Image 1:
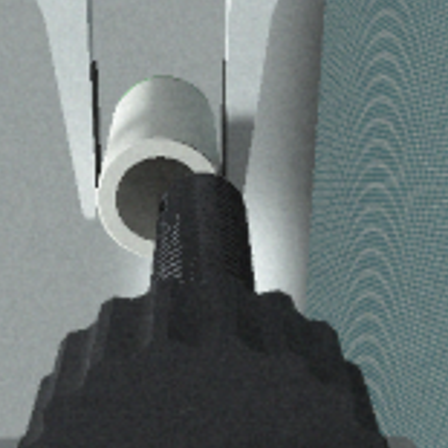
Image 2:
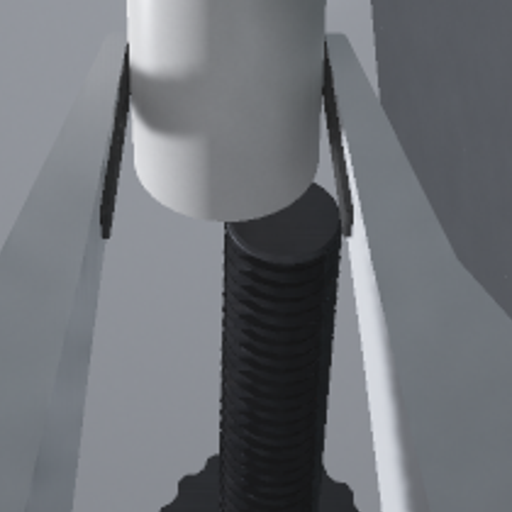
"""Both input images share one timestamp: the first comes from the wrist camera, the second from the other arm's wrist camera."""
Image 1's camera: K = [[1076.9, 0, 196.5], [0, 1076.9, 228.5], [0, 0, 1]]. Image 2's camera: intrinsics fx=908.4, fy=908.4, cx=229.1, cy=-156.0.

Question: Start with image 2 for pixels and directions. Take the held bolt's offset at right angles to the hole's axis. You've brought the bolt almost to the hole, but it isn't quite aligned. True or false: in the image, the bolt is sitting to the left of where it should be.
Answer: False

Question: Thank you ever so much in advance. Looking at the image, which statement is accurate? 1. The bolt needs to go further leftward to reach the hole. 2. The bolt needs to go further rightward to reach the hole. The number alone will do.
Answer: 1
